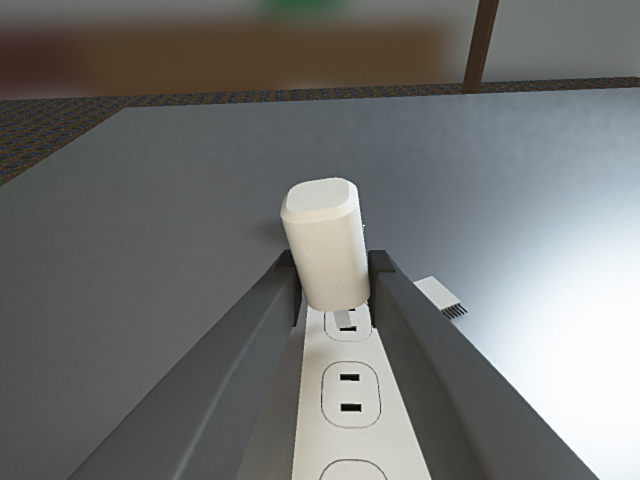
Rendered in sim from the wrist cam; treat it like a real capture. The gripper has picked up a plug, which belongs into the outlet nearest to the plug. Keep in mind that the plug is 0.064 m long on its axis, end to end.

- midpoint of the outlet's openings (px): [347, 318]
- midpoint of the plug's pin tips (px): [343, 315]
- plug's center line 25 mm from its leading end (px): [335, 275]
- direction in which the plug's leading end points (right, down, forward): [0.18, 0.79, 0.59]
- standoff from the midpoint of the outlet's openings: 8.0 mm
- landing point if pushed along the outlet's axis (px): [343, 327]

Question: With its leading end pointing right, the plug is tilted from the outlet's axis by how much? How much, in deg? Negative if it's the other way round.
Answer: 9

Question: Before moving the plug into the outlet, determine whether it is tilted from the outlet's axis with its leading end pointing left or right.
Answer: right

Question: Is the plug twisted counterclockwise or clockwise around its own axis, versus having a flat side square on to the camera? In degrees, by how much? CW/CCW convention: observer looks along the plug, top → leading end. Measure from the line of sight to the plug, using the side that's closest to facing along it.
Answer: 8 deg clockwise

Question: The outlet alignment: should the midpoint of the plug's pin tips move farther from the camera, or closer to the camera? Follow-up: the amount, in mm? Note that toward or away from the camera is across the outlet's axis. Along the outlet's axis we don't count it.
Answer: 6.0 mm farther

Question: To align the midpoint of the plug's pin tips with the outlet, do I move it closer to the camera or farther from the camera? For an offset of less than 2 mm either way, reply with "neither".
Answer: farther

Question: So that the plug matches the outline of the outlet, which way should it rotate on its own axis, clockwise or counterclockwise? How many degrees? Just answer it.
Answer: 0 deg

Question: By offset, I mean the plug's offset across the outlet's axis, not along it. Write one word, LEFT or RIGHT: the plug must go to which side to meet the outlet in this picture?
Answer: RIGHT

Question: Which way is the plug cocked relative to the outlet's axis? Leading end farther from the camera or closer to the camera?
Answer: farther

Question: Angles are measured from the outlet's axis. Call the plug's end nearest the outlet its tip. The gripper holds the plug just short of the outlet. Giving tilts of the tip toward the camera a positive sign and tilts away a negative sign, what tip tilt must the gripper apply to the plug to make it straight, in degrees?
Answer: +3°
